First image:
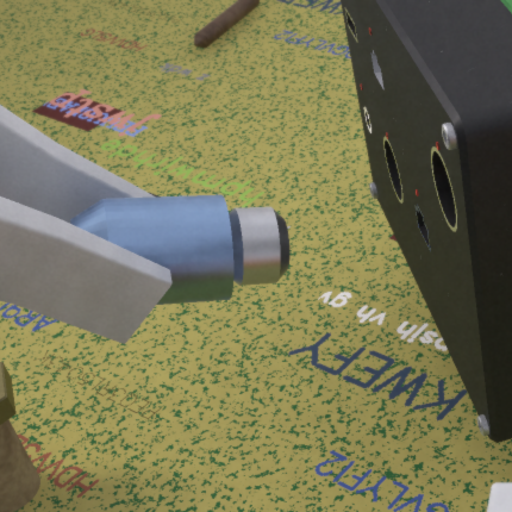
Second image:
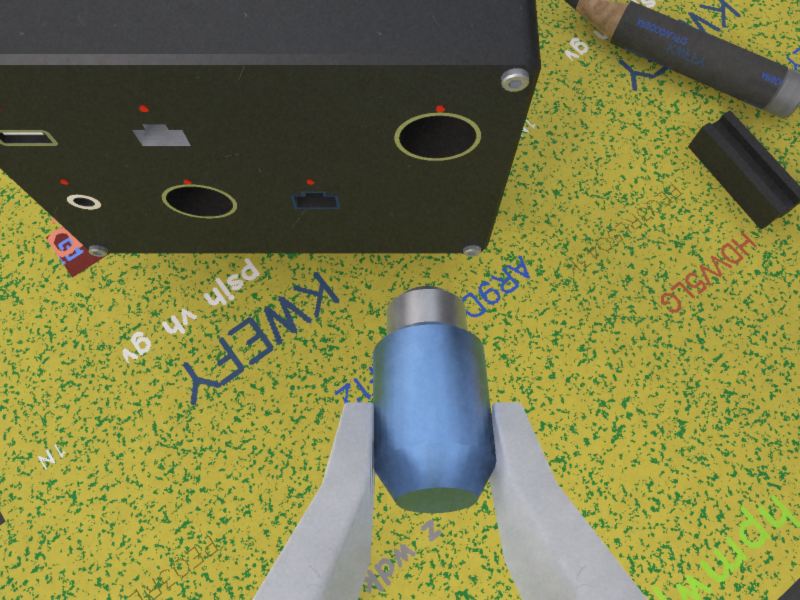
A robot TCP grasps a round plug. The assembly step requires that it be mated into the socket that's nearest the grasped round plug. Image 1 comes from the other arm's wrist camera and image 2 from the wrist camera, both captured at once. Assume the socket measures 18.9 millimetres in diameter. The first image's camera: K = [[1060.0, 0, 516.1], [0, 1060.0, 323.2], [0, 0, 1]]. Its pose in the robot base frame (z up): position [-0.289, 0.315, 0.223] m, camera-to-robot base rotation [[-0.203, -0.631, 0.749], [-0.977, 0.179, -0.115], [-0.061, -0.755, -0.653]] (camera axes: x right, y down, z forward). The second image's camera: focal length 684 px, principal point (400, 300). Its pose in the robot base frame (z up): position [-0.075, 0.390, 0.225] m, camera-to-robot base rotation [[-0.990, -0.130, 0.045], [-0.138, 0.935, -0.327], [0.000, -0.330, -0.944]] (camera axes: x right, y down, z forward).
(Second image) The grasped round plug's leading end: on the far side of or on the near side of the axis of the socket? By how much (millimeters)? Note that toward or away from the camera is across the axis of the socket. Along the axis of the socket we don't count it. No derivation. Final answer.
6 mm to the far side

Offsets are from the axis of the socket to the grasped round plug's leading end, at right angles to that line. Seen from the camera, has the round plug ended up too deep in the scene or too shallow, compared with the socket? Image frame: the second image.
Too deep
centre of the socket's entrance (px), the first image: (444, 189)

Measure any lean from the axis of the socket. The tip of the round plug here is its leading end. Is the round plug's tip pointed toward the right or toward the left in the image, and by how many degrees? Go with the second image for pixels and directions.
Toward the left, 2.3°

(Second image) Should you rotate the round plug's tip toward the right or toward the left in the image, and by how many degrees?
Toward the right, 2.3°
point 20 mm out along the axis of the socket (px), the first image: (364, 209)
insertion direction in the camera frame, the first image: [0.94, -0.26, 0.22]
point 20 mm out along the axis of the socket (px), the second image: (439, 211)
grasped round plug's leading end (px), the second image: (425, 301)

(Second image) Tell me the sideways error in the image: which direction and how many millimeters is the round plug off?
Left, 4 mm
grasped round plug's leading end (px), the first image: (284, 244)
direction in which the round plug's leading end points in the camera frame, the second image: [-0.03, -0.83, 0.56]

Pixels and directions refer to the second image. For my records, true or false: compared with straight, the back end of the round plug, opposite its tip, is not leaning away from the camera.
True

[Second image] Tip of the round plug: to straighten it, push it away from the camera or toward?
Toward
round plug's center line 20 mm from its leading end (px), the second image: (429, 377)
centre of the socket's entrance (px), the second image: (437, 137)
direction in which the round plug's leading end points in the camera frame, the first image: [0.92, -0.08, 0.39]
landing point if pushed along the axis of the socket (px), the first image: (443, 204)
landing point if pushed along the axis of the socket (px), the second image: (423, 152)
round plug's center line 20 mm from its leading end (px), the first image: (198, 248)

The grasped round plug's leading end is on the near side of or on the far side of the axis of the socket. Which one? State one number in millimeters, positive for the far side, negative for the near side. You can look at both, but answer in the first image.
6

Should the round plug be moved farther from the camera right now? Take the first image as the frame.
No

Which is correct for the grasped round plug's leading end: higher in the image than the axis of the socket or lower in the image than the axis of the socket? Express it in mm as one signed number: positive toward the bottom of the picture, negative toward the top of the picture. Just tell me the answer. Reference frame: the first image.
4
